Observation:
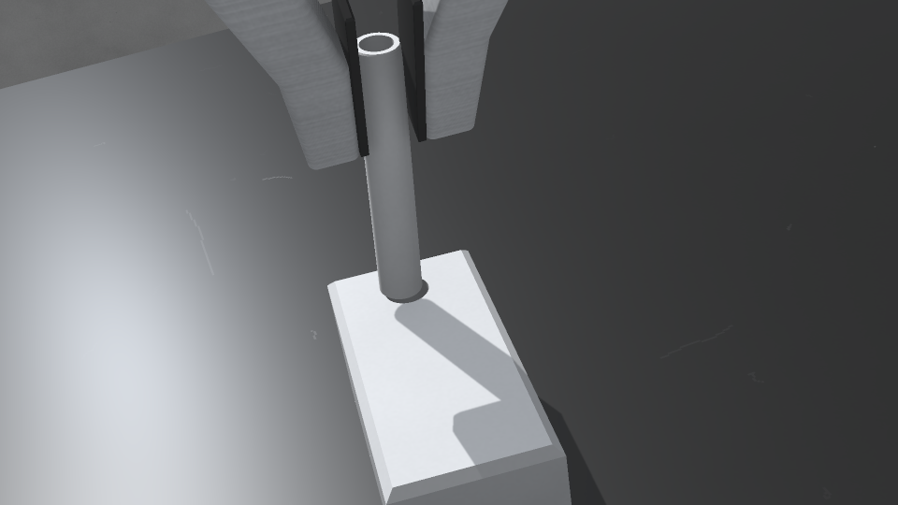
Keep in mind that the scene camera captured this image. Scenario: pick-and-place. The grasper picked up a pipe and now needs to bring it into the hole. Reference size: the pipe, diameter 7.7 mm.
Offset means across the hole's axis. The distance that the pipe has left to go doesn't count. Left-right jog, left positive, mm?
-0.9 mm

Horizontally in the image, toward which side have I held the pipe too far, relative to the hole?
The left.

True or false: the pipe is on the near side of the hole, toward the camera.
True

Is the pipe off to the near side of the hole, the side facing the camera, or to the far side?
near

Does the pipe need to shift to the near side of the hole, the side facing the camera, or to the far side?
far

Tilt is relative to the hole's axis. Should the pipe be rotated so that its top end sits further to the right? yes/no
no

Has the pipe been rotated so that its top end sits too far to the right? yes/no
yes

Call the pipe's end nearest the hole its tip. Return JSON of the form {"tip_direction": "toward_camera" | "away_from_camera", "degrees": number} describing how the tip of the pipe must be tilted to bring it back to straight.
{"tip_direction": "toward_camera", "degrees": 4.6}

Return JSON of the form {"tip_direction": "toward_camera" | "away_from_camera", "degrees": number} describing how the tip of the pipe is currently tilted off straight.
{"tip_direction": "away_from_camera", "degrees": 4.6}

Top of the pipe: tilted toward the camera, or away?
Toward
